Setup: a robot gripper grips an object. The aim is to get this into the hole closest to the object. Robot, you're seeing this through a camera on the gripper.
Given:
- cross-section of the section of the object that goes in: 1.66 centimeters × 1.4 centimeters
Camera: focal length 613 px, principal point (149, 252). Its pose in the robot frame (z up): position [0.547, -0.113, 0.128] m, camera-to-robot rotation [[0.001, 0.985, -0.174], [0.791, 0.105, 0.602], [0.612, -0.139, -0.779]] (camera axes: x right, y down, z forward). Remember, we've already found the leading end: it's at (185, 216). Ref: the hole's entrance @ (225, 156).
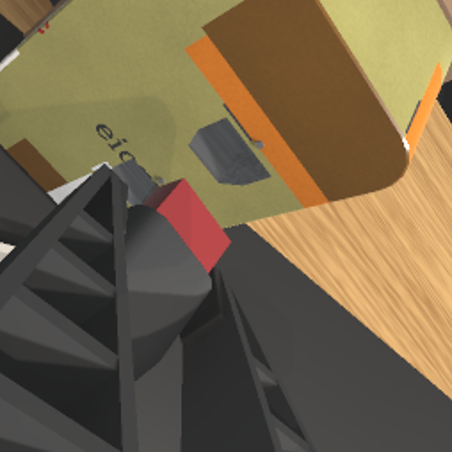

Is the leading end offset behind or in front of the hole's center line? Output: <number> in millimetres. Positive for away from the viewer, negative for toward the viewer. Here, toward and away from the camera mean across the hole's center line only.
-0.8
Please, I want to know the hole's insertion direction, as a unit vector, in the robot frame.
[-0.79, 0.61, 0.00]
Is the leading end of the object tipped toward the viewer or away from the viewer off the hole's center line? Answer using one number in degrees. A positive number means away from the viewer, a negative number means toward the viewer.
1
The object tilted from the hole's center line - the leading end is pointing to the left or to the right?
right
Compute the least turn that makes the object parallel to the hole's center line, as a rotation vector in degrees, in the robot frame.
[-1, -1, 5]
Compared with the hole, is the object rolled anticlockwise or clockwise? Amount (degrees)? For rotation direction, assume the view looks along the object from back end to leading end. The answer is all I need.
0 deg
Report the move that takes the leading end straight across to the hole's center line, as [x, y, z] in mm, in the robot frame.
[0.3, 0.4, -0.7]
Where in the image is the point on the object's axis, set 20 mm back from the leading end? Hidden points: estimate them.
(132, 282)
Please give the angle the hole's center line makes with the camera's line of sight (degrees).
49 deg
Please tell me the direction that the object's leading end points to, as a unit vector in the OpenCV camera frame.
[0.54, -0.66, 0.52]
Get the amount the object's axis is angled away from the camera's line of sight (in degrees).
54 deg
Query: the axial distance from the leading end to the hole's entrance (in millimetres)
20.1 mm
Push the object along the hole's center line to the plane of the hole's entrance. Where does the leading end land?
(226, 154)
